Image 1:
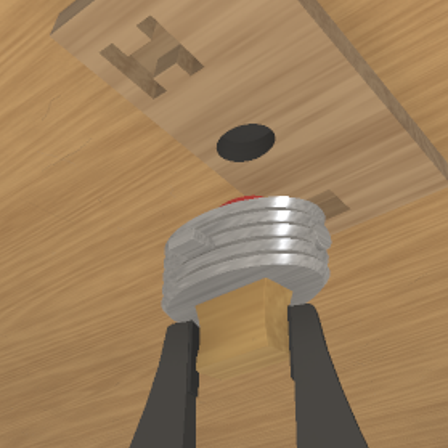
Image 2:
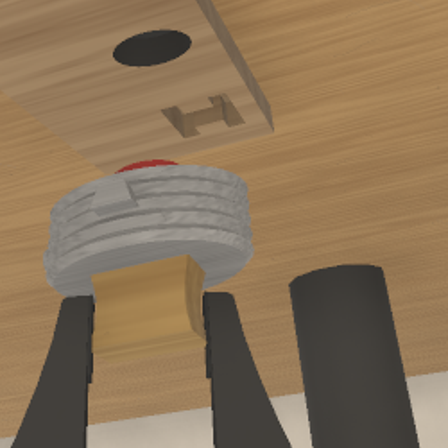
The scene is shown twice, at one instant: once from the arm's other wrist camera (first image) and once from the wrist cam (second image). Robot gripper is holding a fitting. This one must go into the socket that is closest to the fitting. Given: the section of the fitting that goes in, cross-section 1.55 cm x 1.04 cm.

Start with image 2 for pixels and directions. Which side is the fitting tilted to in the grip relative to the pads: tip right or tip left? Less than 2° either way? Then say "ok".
ok
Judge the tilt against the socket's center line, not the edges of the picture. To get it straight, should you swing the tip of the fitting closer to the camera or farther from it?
closer
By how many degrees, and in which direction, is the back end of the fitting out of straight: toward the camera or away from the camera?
8°, toward the camera
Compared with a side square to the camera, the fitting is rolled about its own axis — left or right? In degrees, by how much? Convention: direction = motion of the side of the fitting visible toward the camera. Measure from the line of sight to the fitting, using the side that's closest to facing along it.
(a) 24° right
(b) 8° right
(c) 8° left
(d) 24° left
d
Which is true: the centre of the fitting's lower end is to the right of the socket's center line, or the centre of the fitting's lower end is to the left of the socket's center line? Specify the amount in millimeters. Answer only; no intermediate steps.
3 mm left
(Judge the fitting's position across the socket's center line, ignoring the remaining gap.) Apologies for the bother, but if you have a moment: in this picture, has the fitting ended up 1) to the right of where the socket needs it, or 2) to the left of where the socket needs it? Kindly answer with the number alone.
2
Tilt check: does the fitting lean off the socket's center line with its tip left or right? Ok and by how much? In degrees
3° right
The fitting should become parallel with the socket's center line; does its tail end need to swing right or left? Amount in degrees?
3° right
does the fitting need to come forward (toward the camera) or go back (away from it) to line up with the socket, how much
forward, 5 mm
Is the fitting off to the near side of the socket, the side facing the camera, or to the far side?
far
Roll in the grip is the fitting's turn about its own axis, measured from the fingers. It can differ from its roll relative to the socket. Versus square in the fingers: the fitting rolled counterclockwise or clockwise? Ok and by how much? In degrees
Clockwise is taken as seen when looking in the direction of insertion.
24° counterclockwise
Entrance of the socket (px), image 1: (245, 143)
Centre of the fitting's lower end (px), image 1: (242, 210)
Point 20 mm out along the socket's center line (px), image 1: (239, 202)
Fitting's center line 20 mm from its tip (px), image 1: (243, 290)
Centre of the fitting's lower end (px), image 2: (147, 174)
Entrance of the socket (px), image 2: (152, 48)
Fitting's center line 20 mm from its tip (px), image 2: (148, 265)
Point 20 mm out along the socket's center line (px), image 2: (158, 132)
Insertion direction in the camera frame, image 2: [-0.10, -0.91, 0.41]
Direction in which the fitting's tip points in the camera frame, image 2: [-0.06, -0.84, 0.53]
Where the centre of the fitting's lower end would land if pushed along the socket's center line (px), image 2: (139, 62)
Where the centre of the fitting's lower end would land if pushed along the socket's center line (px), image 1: (250, 128)
